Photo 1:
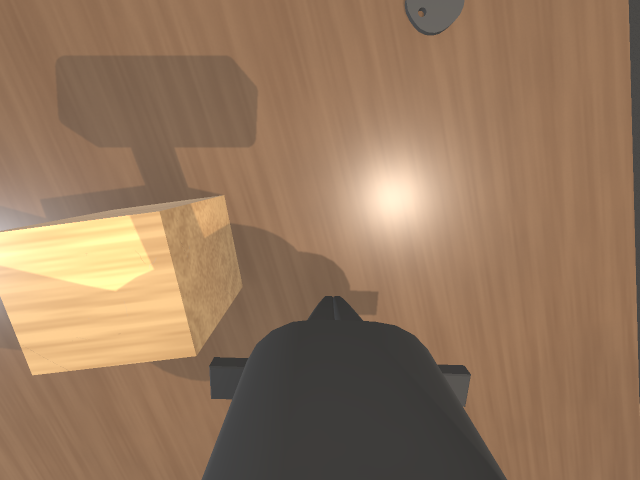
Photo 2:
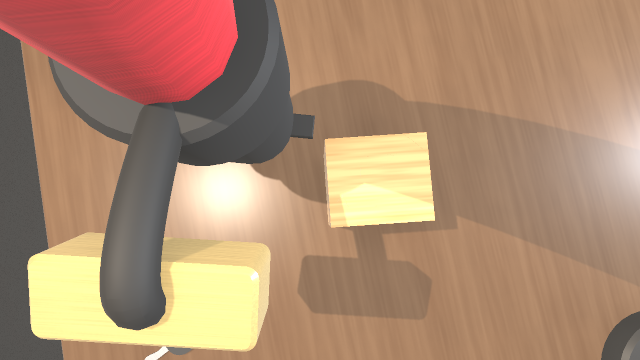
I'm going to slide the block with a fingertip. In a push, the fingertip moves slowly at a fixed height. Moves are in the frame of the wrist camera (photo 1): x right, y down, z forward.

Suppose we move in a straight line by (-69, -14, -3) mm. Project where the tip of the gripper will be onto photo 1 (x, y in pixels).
(207, 283)

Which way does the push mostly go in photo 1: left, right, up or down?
left

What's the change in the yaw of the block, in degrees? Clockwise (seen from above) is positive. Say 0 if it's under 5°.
19
